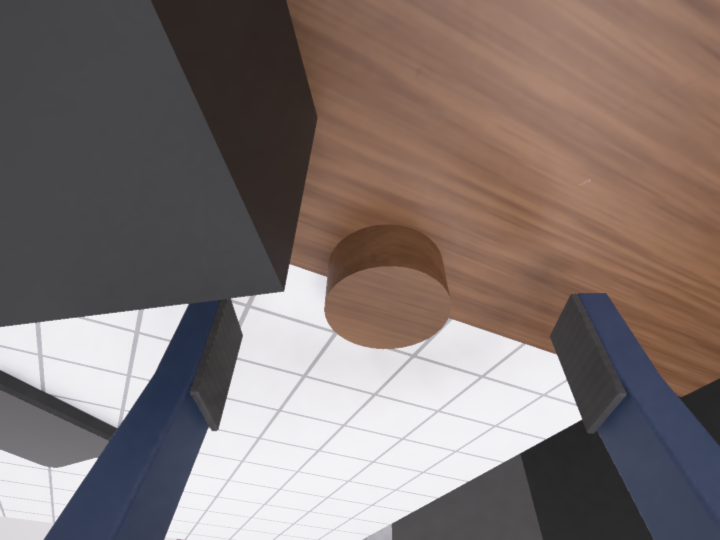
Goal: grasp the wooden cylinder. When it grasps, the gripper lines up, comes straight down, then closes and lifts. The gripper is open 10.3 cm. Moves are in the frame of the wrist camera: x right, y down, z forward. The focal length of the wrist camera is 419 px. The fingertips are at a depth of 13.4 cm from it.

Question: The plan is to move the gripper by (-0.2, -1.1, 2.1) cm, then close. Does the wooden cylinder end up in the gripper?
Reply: Yes

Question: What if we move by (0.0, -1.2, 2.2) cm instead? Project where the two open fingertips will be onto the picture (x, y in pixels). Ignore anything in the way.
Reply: (254, 275) and (530, 275)

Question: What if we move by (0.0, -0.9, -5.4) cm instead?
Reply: (154, 299) and (696, 299)
